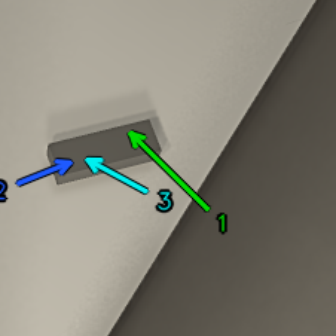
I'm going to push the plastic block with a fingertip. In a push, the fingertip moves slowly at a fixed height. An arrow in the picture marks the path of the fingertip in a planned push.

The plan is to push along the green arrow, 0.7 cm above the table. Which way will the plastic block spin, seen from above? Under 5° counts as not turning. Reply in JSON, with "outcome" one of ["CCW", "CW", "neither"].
{"outcome": "CCW"}
